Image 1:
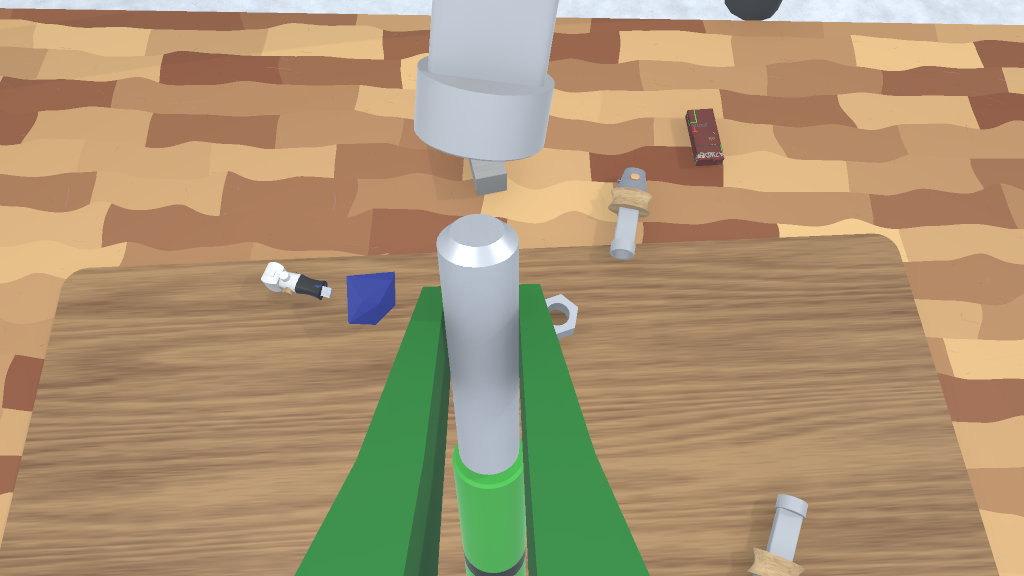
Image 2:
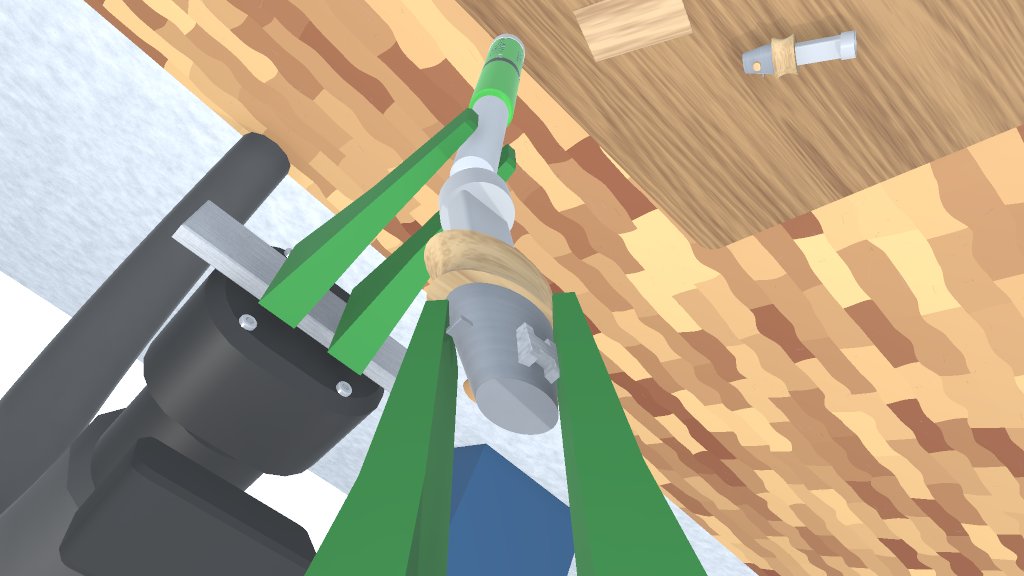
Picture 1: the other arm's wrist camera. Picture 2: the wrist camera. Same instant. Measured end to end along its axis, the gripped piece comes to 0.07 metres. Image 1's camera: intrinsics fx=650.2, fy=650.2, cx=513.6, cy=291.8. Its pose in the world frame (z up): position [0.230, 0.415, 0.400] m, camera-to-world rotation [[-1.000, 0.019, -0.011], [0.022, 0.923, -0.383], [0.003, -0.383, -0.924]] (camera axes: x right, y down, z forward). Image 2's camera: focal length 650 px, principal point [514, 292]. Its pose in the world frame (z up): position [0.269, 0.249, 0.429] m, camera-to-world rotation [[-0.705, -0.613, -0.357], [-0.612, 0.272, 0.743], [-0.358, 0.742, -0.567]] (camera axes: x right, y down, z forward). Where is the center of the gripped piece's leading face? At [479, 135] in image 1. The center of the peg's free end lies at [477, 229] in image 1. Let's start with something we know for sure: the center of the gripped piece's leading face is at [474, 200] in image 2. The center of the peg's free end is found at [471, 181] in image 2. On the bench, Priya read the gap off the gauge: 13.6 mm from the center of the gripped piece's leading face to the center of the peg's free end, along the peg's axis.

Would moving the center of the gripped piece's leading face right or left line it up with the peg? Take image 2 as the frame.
Left

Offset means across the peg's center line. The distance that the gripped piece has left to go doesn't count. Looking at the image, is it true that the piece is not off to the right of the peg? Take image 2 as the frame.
No

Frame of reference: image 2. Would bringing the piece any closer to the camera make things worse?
Yes

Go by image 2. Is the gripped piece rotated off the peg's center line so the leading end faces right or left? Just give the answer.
Left

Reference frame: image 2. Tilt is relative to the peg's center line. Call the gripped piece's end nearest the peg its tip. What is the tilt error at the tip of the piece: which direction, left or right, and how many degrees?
Left, 11.3°
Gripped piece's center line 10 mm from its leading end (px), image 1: [488, 57]
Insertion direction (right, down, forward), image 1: [0.01, 0.74, 0.67]
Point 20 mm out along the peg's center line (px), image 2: [461, 216]
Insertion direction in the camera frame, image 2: [0.06, -0.55, 0.83]
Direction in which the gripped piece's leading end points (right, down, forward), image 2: [-0.14, -0.56, 0.82]
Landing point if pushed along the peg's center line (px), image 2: [480, 177]
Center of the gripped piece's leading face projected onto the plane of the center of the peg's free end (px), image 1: [483, 220]

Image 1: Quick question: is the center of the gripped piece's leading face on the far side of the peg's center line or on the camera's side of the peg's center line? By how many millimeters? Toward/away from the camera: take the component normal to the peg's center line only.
2 mm to the far side

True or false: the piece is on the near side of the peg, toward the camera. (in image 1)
False
